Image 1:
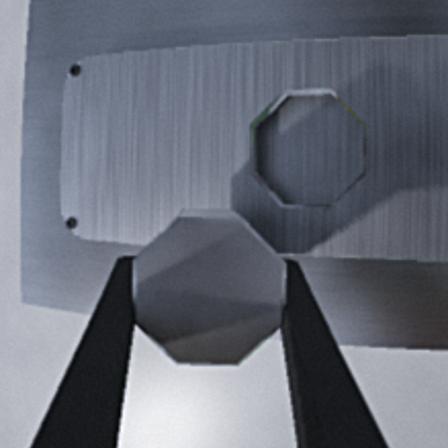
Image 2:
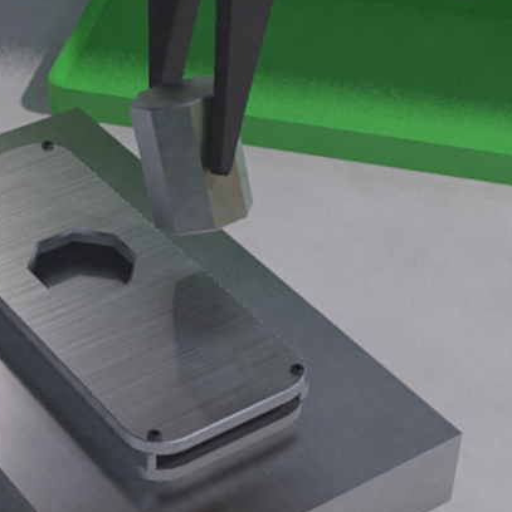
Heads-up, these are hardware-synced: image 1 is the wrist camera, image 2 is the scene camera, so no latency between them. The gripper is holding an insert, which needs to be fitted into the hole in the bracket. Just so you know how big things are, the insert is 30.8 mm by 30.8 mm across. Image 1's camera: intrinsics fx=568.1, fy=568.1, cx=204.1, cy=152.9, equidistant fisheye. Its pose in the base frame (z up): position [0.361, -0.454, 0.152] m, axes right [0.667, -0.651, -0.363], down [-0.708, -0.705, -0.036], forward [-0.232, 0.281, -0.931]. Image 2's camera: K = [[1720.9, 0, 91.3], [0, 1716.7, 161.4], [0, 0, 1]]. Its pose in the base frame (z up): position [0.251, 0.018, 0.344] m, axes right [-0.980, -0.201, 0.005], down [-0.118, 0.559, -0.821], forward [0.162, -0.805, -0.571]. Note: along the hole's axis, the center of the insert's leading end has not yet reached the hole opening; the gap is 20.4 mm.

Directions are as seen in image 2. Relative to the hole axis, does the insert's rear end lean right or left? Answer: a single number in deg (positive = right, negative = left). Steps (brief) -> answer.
Leading end at (205, 216)
30 mm back along its center line: (186, 130)
If it were straight, that would be at (209, 140)
The difference has a component of 21.9 px left
At about 3.13 px/mm, that's 21.9 / 3.13 = 7.0 mm
Its rear end leans asin(7.0 / 30) = 13° that way, so its leading end points right
Answer: -13
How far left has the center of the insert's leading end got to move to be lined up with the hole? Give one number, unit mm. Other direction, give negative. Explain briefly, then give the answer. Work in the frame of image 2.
Leading end at (205, 216), hole at (82, 261)
Gap along the axis ≈ 20.4 mm
Pushed straight in, it lands at (202, 265)
Its miss has a component of 119.7 px right
Scale that way ≈ 2.99 px/mm
Offset = 119.7 / 2.99 = 40.0 mm
Answer: 40.0
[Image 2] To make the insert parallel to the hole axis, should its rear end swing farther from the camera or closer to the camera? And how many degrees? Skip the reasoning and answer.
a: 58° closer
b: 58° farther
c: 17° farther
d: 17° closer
d
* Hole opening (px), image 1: (306, 148)
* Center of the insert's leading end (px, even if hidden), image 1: (206, 264)
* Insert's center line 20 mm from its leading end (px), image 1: (207, 275)
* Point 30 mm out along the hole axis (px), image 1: (283, 143)
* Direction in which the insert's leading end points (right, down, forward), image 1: [-0.01, 0.05, 1.00]
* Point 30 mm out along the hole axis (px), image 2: (83, 189)
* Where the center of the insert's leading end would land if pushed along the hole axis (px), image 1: (230, 254)
